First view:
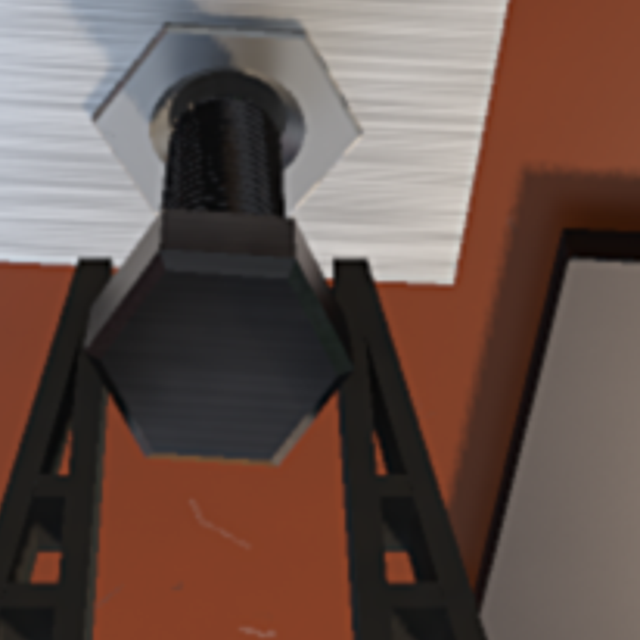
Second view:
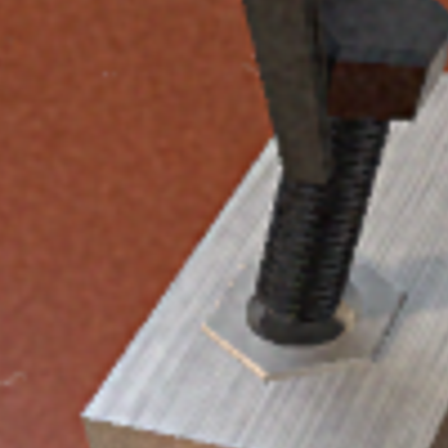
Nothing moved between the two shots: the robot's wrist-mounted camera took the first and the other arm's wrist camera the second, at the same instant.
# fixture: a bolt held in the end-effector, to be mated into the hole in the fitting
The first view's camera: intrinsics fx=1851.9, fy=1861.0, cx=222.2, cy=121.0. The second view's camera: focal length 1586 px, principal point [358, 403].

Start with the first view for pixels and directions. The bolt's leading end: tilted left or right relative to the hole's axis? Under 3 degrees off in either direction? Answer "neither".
neither

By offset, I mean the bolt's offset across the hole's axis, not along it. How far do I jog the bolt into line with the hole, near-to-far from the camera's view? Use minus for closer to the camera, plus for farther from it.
-1 mm

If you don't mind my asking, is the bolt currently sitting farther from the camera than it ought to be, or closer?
farther

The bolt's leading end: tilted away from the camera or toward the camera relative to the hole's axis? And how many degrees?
Away, 16 degrees

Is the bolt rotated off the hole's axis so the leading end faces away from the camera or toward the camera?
Away

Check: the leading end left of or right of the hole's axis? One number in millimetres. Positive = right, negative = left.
0

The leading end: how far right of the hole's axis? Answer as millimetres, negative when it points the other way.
0
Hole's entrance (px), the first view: [227, 130]
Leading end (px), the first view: [224, 146]
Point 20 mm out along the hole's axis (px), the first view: [227, 260]
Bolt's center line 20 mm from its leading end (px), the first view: [222, 227]
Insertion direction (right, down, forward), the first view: [0.00, -0.61, 0.79]
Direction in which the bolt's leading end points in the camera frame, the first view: [0.01, -0.36, 0.93]
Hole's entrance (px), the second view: [304, 308]
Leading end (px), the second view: [297, 296]
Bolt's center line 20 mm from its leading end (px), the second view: [326, 183]
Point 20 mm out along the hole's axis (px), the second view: [289, 187]
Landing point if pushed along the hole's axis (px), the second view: [299, 306]
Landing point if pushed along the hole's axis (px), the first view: [224, 136]
